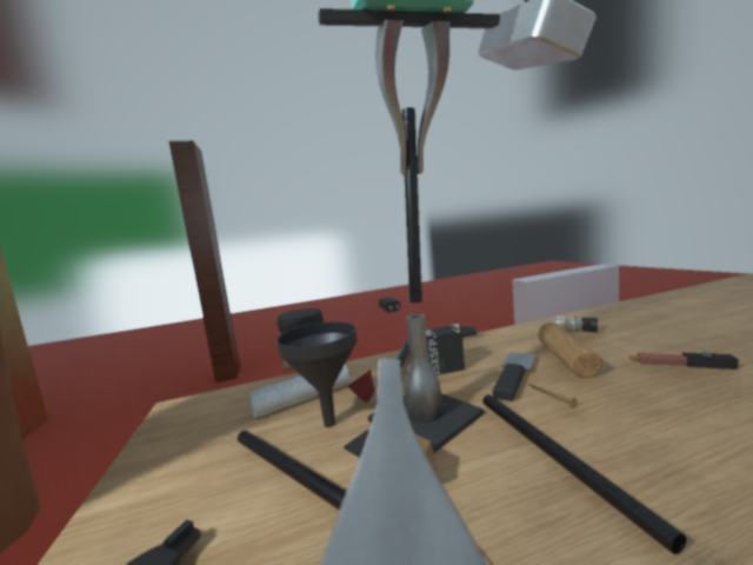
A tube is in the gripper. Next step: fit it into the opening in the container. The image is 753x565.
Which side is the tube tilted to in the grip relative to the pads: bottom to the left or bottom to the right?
Left

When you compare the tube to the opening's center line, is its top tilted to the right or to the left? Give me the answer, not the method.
Right

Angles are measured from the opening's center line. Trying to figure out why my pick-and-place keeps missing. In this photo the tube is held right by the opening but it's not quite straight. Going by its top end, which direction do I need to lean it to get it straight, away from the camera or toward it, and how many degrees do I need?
Toward the camera, 4°

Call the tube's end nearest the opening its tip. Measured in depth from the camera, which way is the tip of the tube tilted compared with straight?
Toward the camera

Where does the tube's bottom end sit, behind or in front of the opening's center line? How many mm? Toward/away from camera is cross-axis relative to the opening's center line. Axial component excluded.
Can't tell exactly from this view: somewhere between 12.0 mm in front and 3.0 mm behind. A closer look or another angle would help.

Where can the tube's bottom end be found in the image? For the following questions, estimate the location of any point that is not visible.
(415, 301)

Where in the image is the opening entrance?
(415, 316)

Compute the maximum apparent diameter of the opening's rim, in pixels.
14 px

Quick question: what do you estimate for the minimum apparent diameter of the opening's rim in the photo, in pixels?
4 px

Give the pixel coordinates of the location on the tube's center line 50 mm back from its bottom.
(413, 233)

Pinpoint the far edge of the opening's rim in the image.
(415, 314)

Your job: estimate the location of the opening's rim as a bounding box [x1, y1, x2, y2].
[408, 314, 422, 318]

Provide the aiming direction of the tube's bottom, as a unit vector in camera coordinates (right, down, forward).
[0.05, 1.00, 0.09]

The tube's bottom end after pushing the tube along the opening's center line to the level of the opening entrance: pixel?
(417, 317)
